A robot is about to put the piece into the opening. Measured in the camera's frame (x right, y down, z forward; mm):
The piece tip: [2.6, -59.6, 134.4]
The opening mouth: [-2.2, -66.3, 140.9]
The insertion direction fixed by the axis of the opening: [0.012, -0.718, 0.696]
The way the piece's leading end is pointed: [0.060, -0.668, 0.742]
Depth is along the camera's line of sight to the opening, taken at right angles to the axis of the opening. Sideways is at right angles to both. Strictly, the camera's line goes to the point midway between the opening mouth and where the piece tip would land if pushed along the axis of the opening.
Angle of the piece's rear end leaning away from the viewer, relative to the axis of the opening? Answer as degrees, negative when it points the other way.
-4

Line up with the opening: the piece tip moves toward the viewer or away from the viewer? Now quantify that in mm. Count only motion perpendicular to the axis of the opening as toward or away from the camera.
away, 0.1 mm

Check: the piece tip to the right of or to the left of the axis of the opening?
right

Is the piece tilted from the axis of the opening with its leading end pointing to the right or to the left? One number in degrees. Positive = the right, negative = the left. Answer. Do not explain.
+3
